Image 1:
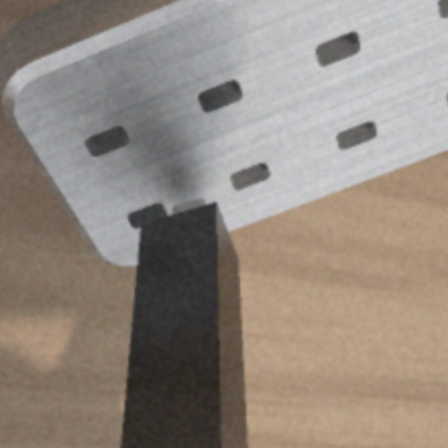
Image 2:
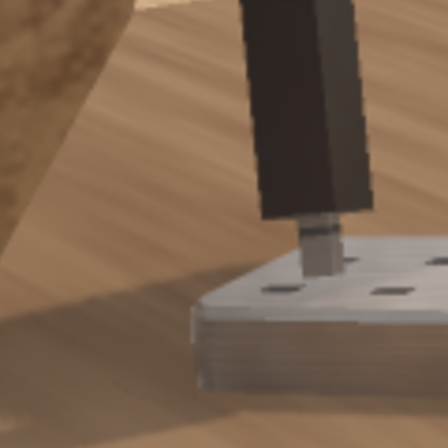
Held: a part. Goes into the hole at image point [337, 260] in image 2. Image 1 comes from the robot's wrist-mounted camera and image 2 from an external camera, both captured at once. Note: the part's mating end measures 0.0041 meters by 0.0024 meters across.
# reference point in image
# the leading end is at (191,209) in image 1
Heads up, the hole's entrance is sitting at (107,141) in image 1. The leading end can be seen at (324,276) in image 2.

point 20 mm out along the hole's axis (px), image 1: (136,283)
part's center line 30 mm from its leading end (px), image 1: (187,395)
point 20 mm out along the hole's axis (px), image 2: (316,71)
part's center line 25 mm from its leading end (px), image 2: (299,31)
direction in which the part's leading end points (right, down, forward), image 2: [0.11, 0.99, -0.04]
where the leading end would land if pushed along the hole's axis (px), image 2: (325,290)
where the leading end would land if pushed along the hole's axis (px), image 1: (188,200)
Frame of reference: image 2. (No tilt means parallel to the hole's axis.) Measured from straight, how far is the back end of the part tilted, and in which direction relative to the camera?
16°, away from the camera
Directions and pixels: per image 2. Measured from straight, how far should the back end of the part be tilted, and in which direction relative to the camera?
16°, toward the camera
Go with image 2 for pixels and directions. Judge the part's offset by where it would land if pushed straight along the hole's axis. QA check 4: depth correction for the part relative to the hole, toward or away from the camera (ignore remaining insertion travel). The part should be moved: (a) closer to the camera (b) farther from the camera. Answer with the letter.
b
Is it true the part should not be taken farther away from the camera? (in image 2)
No
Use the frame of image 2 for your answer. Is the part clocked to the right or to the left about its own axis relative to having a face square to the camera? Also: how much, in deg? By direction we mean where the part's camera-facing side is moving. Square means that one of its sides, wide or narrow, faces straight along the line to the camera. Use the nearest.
Hard to tell from this view: probably between 66° left and 24° left. A closer look or another angle would help.
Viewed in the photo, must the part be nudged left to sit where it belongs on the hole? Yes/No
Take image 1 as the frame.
Yes
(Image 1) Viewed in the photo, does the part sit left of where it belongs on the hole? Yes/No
No
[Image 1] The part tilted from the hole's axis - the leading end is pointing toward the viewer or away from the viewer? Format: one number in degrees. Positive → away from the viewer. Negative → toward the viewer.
+12
